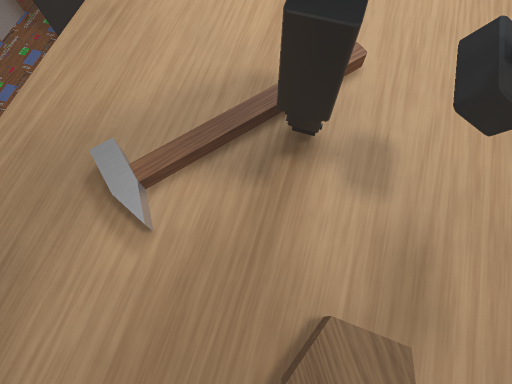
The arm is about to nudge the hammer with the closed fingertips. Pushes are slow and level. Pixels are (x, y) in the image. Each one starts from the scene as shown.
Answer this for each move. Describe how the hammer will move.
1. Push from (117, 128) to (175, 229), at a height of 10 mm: It slides, and turns counterclockwise by about 15° (seen from above).
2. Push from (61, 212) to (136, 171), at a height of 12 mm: It slides along with almost no turn.
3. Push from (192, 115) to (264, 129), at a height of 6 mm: It slides, and turns clockwise by about 20° (seen from above).
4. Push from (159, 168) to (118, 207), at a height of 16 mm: It slides, and turns clockwise by about 15° (seen from above).
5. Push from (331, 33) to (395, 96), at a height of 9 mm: It slides, and turns clockwise by about 20° (seen from above).
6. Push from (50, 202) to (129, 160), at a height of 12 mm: It slides, and turns clockwise by about 15° (seen from above).
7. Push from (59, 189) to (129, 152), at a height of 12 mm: It slides, and turns clockwise by about 30° (seen from above).
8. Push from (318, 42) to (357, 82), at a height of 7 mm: It slides, and turns clockwise by about 15° (seen from above).
